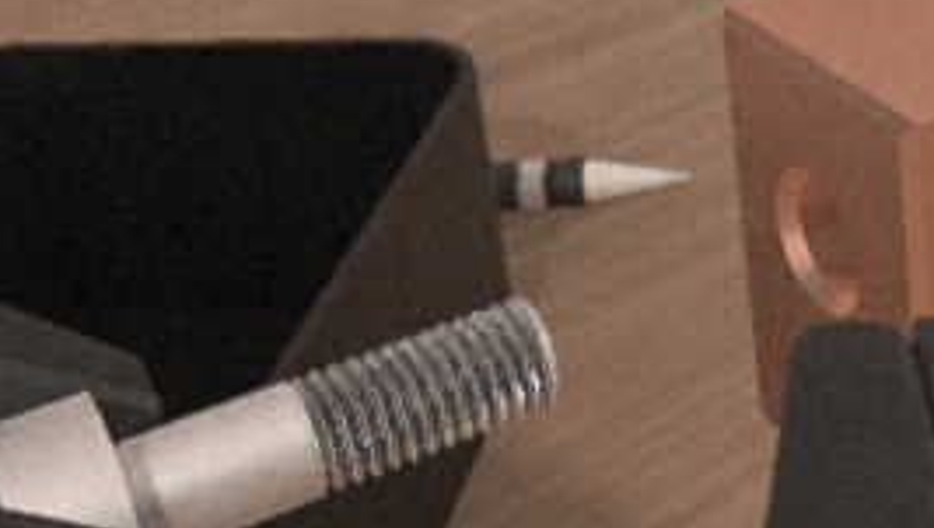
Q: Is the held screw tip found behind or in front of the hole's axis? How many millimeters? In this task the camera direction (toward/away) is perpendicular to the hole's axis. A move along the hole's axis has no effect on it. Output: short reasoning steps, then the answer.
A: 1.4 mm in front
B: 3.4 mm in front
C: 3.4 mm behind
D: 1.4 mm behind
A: Tip at [537, 350], hole at [815, 241]
Gap along the axis ≈ 23.3 mm
Pushed straight in, it lands at [824, 240]
Its miss has a component of 8.3 px toward the viewer
Scale that way ≈ 5.73 px/mm
Offset = 8.3 / 5.73 = 1.4 mm
So: A
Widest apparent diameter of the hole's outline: 122 px
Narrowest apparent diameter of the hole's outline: 51 px
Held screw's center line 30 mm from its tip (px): [100, 516]
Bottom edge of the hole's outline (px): [837, 299]
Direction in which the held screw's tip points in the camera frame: [0.87, -0.25, 0.43]
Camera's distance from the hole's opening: 15.1 cm
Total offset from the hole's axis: 1.5 mm
